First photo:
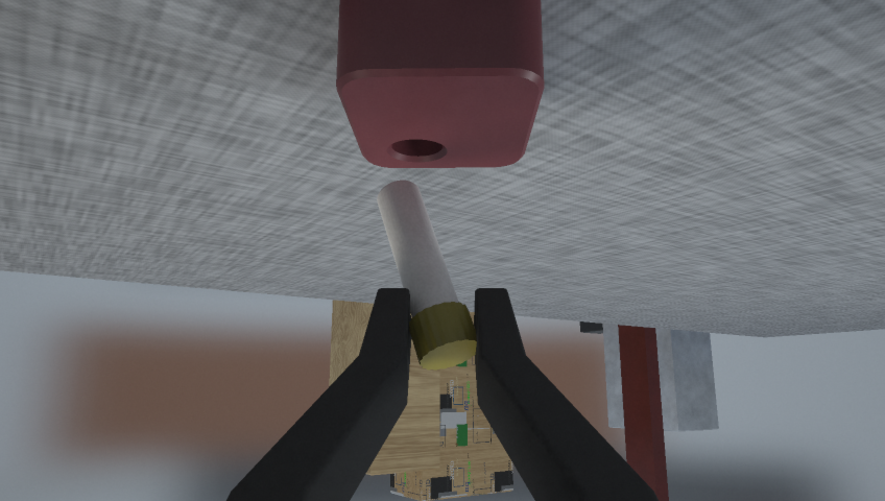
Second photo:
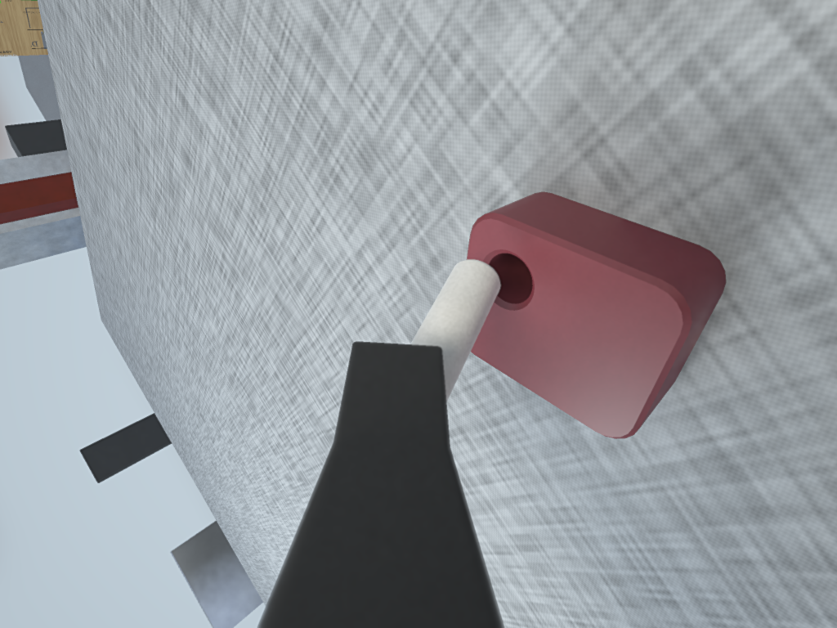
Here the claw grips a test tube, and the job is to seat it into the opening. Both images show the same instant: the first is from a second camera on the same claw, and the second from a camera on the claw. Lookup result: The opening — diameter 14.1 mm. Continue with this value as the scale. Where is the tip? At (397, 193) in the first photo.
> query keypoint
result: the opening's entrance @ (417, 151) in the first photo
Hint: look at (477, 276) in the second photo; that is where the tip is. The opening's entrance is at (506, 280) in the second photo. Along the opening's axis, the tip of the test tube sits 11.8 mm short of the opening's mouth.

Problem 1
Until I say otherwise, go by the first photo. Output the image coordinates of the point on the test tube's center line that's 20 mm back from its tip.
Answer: (416, 252)
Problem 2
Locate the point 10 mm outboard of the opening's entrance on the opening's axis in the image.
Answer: (416, 185)
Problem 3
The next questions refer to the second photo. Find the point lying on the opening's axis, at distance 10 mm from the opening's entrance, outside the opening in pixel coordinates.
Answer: (482, 294)
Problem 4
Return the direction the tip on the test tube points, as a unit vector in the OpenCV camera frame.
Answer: [0.42, -0.72, 0.54]
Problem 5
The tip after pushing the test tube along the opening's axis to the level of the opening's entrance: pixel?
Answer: (506, 261)
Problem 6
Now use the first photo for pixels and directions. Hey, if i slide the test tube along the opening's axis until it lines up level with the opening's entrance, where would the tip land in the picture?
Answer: (398, 152)
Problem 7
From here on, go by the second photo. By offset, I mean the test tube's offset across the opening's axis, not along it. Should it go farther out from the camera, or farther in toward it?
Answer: Farther out from the camera, 3.3 mm.
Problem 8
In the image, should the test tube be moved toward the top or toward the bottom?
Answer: Bottom
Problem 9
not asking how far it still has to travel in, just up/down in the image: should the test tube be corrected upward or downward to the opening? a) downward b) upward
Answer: a
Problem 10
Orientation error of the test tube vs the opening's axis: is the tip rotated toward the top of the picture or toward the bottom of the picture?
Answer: Up
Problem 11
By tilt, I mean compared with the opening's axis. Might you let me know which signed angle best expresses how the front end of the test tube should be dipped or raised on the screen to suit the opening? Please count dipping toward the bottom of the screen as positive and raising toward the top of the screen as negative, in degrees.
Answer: +25°
